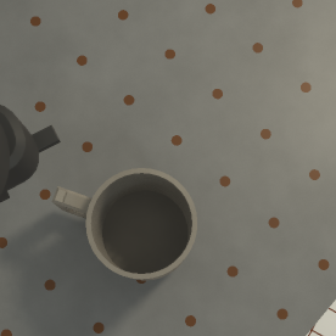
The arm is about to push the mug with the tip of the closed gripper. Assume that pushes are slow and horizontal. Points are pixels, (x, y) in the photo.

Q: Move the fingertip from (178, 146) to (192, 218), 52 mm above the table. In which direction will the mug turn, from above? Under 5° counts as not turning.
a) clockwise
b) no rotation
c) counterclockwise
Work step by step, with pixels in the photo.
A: In the photo, it goes mostly down.
The center of mass is at (136, 226).
The push's line passes right of the center of mass.
Pushing down, right of the center of mass, turns it clockwise.
Answer: a
